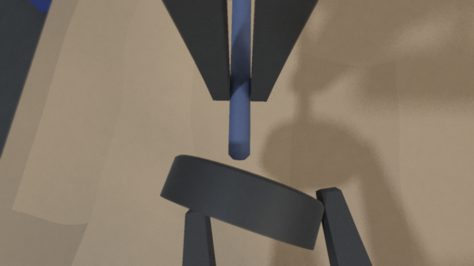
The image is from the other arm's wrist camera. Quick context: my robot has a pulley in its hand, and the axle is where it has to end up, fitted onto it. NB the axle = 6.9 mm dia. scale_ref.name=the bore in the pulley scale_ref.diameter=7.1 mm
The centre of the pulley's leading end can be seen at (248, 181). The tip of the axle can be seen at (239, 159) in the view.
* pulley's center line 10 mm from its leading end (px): (237, 214)
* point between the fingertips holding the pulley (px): (261, 198)
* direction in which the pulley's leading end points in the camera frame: [0.32, -0.92, 0.23]
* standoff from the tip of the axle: 7.1 mm
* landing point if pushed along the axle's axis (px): (248, 157)
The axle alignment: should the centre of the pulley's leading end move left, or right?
left
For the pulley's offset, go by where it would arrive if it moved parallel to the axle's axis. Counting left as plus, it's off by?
-2.9 mm
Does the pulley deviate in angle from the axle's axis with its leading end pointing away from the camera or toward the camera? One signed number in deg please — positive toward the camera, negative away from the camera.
1
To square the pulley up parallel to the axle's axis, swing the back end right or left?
right
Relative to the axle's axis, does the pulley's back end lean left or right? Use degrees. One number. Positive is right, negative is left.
-18
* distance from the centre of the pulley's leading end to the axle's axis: 4.5 mm
